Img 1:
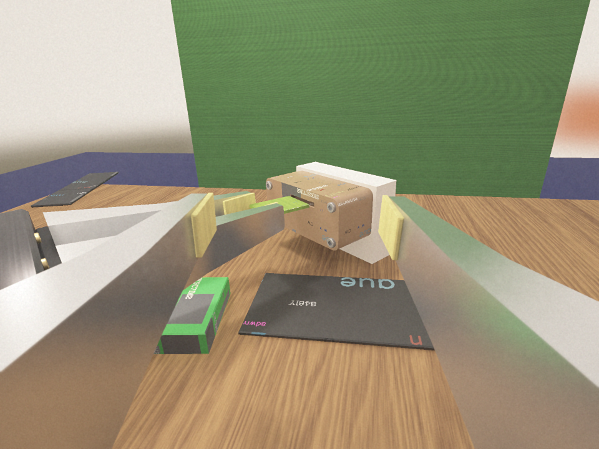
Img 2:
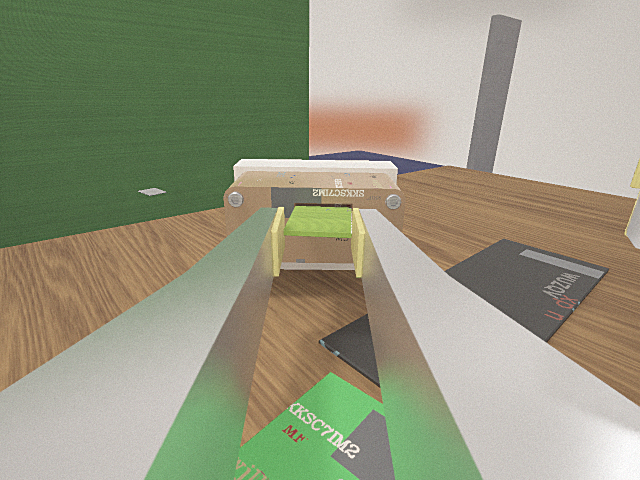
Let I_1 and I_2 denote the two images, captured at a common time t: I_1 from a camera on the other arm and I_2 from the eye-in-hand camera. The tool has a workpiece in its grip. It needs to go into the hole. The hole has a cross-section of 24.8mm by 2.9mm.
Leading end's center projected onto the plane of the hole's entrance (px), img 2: [323, 207]
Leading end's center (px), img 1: [299, 201]
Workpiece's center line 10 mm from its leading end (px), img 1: [286, 204]
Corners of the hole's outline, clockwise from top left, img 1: [290, 194], [313, 203], [313, 207], [290, 198]
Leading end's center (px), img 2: [323, 209]
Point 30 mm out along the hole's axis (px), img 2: [324, 232]
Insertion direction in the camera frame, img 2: [0.00, -0.38, 0.93]
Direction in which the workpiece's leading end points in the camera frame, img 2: [0.08, -0.35, 0.93]
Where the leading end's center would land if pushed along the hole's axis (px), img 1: [301, 200]

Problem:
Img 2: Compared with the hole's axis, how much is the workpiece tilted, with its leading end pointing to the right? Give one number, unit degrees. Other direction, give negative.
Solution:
4

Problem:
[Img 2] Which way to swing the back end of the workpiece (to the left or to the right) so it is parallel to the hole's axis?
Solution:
Right
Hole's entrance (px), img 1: [301, 200]

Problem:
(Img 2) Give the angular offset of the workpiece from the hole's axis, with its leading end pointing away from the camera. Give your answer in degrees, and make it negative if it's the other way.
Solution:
2

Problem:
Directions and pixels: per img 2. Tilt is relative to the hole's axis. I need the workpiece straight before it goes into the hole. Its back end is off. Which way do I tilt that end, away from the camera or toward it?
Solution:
Away from the camera.
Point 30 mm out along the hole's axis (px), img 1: [266, 211]
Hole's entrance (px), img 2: [323, 207]

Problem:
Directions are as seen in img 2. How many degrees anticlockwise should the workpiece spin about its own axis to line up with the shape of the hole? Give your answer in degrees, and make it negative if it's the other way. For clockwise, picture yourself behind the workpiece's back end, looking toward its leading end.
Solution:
0
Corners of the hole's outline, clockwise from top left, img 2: [295, 203], [352, 204], [351, 211], [295, 210]
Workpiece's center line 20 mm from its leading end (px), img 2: [319, 223]

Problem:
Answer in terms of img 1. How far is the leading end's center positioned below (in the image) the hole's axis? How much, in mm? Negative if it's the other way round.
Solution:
-0.1
